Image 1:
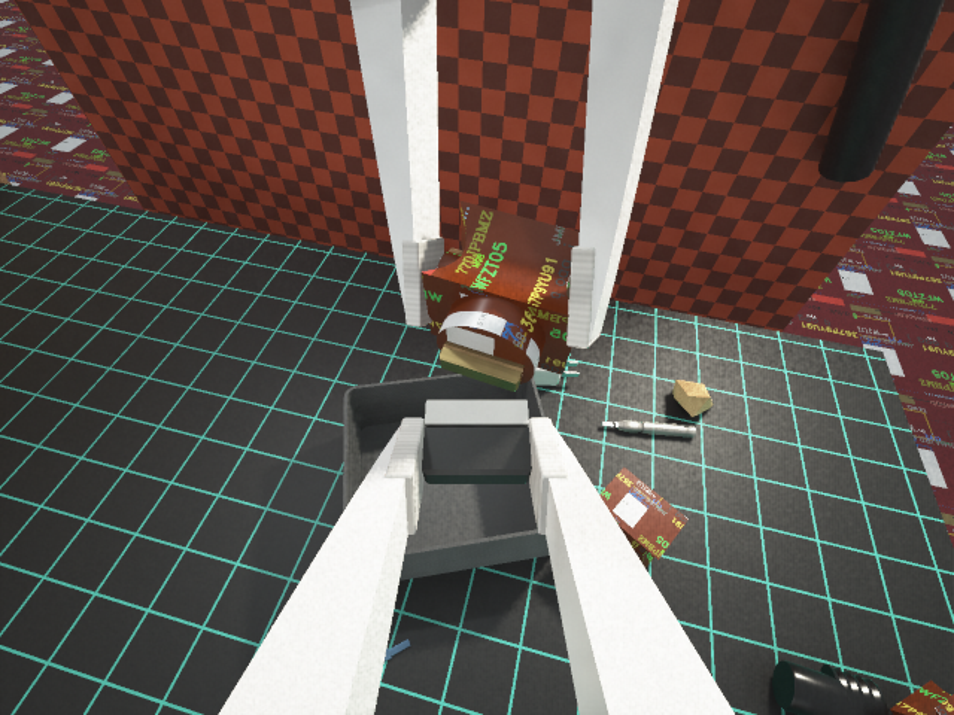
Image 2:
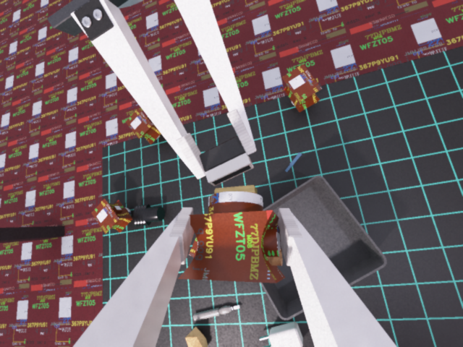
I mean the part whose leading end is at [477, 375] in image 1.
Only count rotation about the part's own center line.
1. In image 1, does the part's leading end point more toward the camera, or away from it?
toward

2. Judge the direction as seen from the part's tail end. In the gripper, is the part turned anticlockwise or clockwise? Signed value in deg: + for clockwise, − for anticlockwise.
-18
